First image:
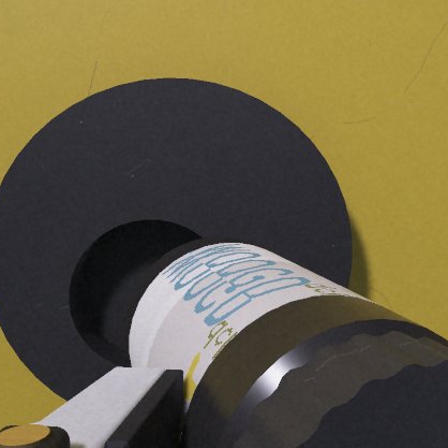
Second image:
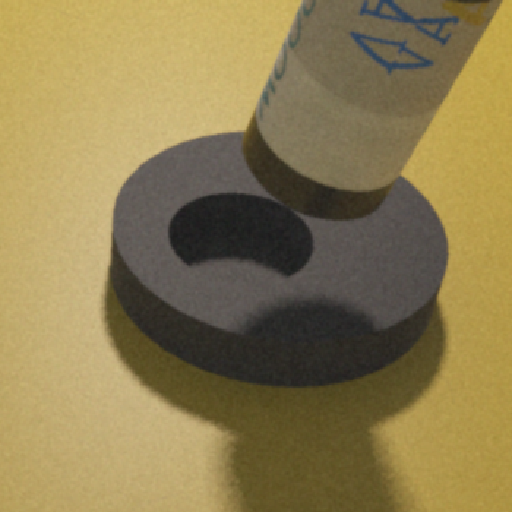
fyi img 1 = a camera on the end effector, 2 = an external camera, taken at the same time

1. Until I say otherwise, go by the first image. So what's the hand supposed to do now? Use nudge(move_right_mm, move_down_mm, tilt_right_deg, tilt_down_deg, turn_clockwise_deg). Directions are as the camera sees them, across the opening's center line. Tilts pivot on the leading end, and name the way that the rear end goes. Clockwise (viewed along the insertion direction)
nudge(-16.5, -0.1, -14, 0, 0)
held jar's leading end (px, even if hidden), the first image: (213, 320)
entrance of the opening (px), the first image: (150, 295)
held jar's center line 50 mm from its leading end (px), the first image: (285, 395)
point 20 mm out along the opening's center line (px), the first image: (141, 314)
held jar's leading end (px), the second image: (312, 169)
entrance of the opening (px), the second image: (240, 236)
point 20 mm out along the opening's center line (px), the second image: (249, 176)
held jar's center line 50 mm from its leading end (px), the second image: (397, 4)
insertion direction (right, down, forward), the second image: [-0.06, 0.67, 0.74]
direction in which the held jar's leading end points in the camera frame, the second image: [-0.27, 0.56, 0.78]
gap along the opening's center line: 28.6 mm
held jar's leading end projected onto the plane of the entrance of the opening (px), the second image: (295, 257)
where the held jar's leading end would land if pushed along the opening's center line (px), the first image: (214, 292)
